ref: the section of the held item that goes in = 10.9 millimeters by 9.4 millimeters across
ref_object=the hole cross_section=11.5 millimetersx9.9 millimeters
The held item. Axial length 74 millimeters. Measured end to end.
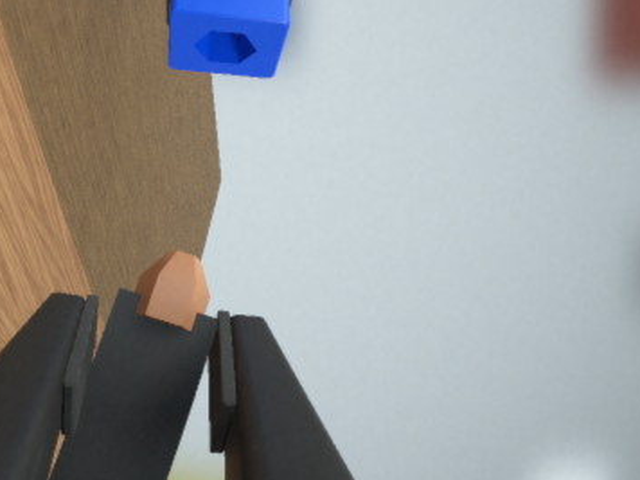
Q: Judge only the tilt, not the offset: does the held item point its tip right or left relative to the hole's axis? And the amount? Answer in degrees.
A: right, 11°
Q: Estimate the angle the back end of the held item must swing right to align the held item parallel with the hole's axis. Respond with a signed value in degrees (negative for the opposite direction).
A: 11
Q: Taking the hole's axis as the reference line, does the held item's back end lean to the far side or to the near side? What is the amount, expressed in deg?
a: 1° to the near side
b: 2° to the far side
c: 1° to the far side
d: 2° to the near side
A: d
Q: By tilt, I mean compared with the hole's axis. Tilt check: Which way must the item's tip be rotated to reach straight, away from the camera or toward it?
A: The tip must be rotated 2° toward the camera.
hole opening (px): [225, 48]
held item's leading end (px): [184, 256]
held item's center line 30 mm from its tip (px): [120, 446]
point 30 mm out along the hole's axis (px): [212, 209]
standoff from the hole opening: 0.0379 m
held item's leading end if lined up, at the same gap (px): [208, 258]
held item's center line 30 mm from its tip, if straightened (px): [162, 455]
